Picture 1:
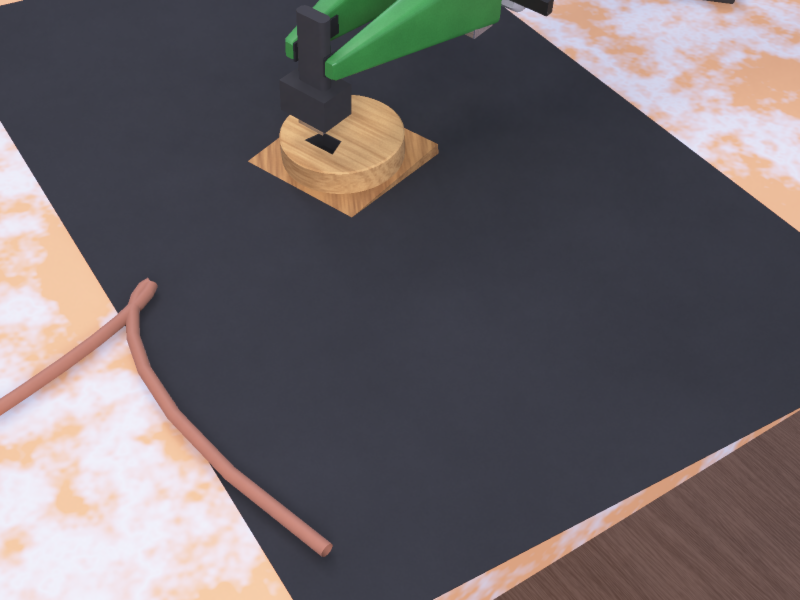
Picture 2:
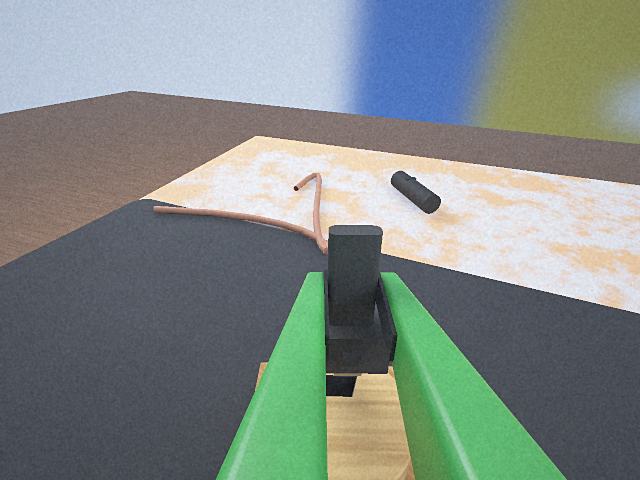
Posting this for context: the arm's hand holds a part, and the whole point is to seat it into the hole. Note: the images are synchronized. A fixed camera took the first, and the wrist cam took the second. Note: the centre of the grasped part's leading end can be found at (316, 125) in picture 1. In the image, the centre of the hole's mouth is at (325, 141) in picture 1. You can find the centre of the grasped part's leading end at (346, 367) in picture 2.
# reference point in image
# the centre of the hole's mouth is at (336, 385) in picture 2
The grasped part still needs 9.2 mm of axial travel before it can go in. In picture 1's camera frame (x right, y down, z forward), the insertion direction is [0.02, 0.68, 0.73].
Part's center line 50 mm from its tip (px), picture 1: (313, 37)
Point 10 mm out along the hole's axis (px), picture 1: (323, 125)
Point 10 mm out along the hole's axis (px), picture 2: (338, 368)
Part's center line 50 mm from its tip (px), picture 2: (353, 263)
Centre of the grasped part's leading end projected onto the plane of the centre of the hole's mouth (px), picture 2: (345, 383)
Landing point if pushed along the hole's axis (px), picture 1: (317, 140)
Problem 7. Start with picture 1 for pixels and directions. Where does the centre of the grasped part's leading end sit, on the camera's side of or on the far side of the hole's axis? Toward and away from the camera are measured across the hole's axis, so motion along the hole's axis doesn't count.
Far side
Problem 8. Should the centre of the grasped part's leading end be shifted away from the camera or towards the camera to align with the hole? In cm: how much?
Towards, 0.2 cm
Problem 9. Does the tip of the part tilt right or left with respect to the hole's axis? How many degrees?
Left, 2.8°
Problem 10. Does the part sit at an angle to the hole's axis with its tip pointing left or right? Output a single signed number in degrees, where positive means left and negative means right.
2.8
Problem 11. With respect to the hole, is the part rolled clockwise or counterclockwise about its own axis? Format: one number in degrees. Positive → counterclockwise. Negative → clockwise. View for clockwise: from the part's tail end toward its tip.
0.0
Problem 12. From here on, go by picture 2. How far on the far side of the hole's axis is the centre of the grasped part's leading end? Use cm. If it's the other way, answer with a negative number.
0.2
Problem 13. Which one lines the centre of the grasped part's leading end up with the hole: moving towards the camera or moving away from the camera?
Towards
